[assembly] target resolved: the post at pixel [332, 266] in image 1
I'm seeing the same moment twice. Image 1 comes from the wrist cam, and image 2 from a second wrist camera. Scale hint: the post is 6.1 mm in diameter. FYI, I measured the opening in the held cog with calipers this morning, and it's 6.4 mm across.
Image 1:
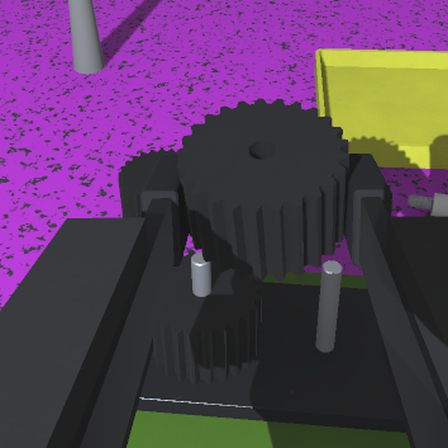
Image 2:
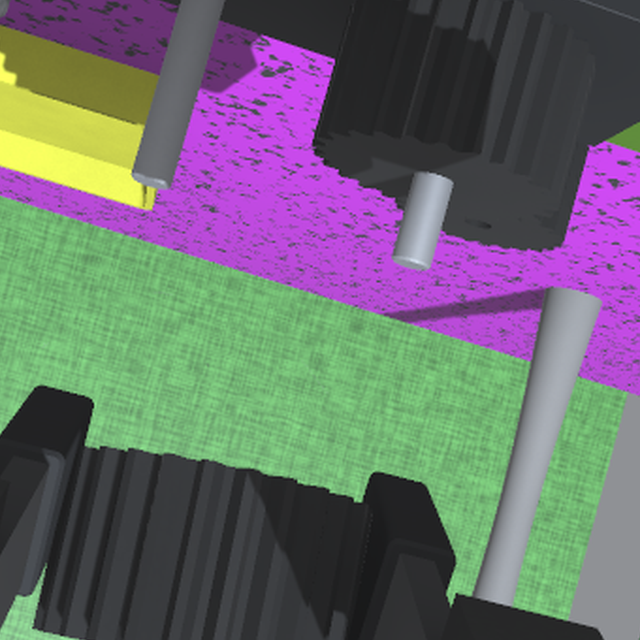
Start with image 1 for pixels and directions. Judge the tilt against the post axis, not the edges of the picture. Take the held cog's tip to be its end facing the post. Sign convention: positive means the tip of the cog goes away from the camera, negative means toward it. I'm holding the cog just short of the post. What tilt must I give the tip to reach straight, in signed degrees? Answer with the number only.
-8
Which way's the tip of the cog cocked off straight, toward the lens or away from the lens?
Away
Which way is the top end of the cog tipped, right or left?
It's tipped left.
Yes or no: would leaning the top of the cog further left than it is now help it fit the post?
no
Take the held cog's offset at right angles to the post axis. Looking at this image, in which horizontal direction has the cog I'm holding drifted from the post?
To the left.
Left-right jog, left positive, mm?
-18 mm
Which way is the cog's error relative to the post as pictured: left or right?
Left
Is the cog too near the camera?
Yes
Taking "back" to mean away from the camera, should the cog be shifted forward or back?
back
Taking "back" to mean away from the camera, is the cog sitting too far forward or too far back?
too far forward
